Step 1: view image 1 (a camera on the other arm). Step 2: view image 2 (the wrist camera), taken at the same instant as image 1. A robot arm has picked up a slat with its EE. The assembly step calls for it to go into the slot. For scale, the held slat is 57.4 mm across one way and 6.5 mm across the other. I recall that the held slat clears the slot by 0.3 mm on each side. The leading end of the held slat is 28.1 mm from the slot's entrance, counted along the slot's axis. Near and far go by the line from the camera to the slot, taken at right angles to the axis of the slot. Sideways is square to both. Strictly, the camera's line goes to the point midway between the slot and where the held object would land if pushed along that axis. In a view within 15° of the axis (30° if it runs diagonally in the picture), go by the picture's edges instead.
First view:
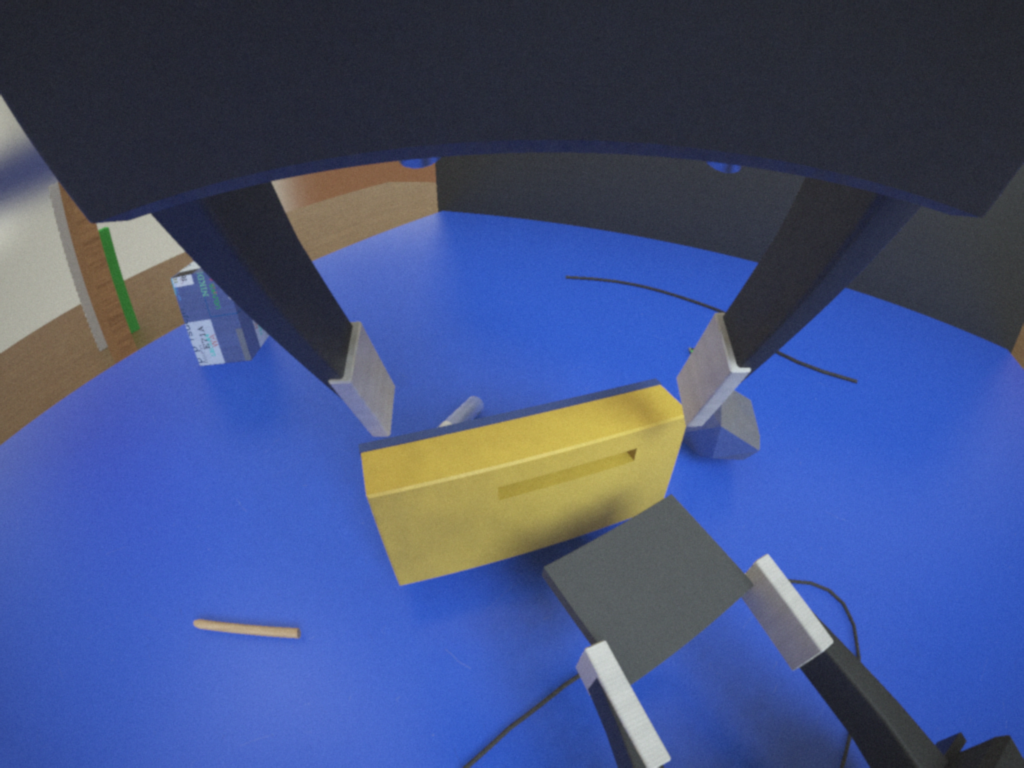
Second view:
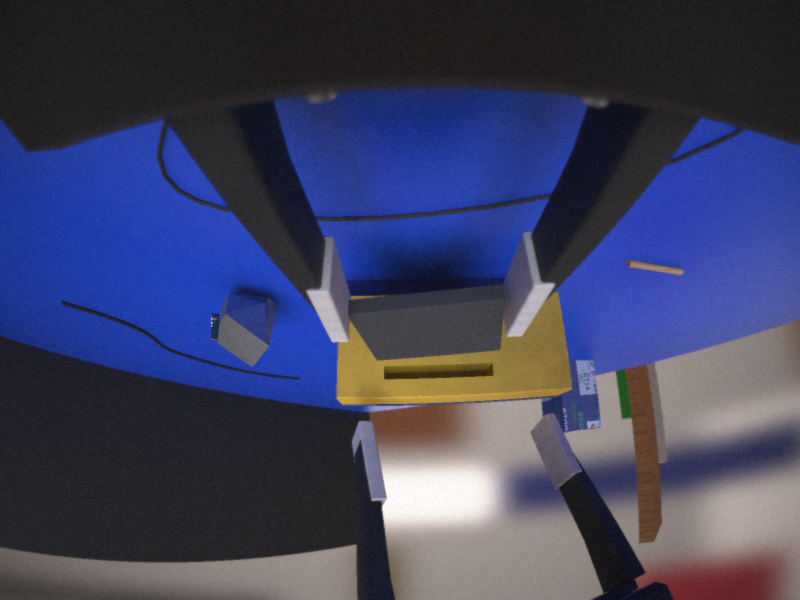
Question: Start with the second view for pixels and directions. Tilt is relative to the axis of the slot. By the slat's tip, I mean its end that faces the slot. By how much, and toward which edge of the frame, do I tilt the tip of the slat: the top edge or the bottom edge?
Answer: 7.4° toward the top edge
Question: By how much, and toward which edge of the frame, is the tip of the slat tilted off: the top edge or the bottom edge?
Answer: 7.4° toward the bottom edge
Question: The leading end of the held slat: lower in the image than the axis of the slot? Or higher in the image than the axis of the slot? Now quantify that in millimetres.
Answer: higher, 4.4 mm
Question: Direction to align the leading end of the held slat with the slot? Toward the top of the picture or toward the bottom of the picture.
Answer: down
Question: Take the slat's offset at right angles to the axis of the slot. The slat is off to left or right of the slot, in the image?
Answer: Left
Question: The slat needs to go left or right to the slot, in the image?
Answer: Right
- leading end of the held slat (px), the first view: (611, 533)
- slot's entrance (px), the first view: (571, 474)
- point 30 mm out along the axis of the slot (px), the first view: (607, 532)
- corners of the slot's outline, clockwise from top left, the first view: (497, 487), (637, 448), (634, 461), (498, 500)
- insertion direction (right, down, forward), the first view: [-0.33, -0.53, 0.78]
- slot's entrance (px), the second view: (439, 371)
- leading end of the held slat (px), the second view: (437, 349)
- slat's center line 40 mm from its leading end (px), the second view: (426, 308)
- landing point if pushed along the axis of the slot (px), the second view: (433, 363)
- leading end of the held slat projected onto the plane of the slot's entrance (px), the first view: (577, 479)
